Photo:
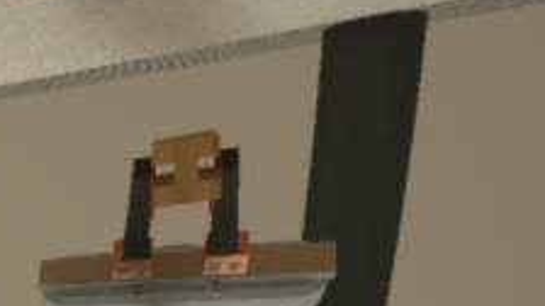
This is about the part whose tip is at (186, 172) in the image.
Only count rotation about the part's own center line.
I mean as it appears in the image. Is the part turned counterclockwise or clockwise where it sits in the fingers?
Counterclockwise
